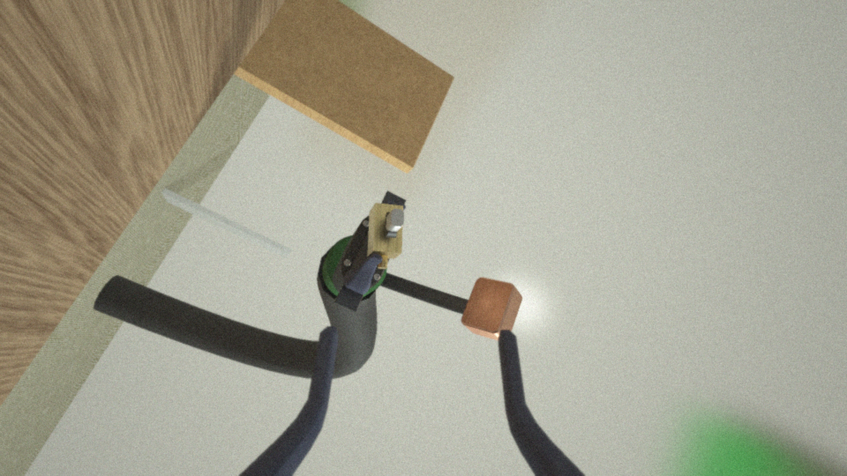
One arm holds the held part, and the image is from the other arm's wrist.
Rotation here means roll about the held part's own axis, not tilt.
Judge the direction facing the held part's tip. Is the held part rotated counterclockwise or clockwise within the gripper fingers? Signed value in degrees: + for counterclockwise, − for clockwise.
21.7
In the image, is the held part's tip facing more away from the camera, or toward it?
toward
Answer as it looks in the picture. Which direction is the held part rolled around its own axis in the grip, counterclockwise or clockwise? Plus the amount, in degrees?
21.7° counterclockwise
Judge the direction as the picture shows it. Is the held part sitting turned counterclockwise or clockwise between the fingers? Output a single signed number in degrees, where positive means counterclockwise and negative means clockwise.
21.7
